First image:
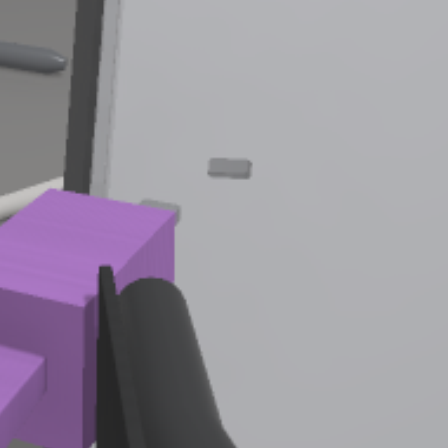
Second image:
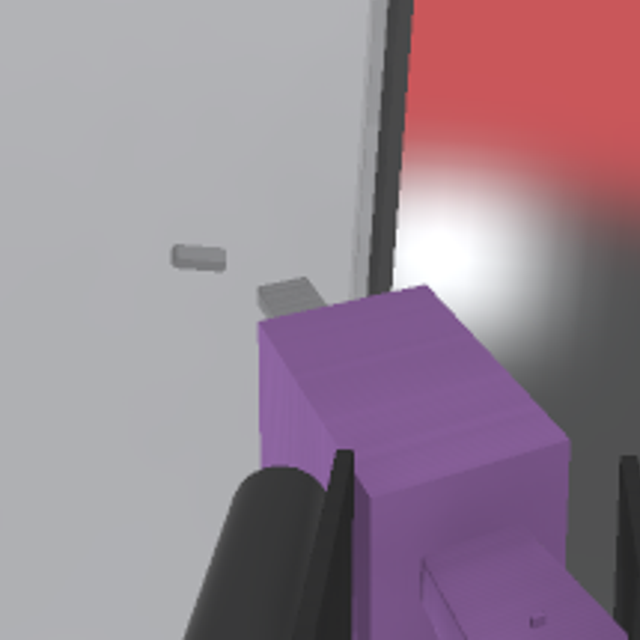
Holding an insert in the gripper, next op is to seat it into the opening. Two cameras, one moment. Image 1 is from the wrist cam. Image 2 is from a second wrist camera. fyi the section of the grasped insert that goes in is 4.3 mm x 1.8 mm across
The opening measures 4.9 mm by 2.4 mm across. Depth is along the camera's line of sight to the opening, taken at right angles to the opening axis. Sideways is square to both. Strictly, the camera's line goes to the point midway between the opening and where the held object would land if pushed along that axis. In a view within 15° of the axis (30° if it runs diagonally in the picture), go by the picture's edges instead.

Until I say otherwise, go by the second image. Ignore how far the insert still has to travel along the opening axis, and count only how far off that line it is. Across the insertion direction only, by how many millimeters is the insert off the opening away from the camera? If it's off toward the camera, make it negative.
-5 mm
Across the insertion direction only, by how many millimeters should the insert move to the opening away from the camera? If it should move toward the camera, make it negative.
+5 mm
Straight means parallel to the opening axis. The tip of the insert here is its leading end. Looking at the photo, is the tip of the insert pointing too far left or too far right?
It's pointing too far left.
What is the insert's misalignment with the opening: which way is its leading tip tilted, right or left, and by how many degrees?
Left, 25 degrees
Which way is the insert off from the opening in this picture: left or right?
right
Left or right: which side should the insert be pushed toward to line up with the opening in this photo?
left
